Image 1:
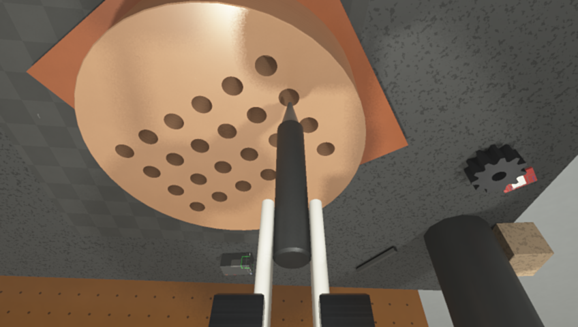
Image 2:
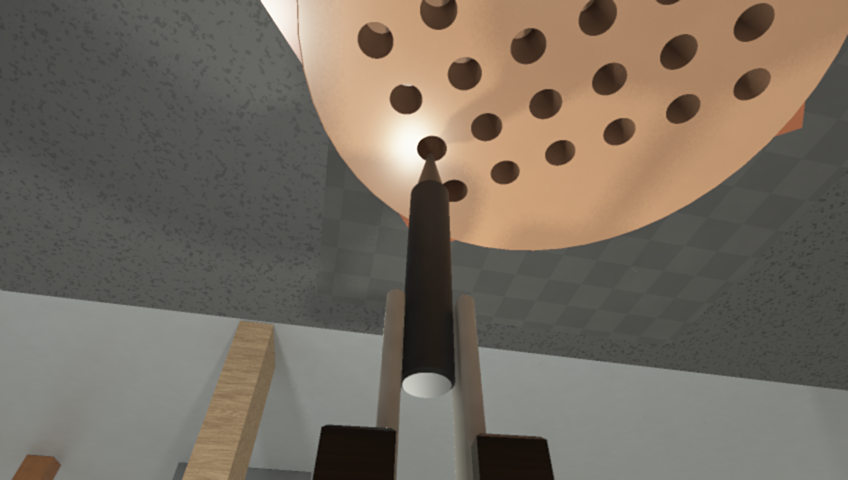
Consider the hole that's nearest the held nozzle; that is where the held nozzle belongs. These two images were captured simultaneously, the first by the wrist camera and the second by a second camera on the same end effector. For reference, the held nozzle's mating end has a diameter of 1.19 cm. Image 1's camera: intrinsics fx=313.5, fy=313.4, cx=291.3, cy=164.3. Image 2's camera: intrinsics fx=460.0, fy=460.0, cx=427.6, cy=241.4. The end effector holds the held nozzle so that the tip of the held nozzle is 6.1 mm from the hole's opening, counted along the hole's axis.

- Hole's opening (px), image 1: (288, 97)
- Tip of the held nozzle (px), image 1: (290, 103)
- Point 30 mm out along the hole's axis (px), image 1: (288, 126)
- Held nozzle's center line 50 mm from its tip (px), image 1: (290, 158)
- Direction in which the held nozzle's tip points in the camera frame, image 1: [-0.01, -0.69, 0.72]
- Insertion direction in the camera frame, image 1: [0.00, -0.69, 0.72]
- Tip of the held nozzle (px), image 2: (430, 155)
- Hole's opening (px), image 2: (431, 148)
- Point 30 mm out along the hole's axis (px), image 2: (432, 191)
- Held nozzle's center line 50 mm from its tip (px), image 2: (429, 236)
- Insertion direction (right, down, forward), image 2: [0.00, -0.69, 0.72]
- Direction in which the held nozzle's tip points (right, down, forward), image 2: [0.01, -0.69, 0.72]
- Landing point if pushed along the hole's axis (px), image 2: (430, 148)
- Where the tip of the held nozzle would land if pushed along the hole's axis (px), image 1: (290, 98)
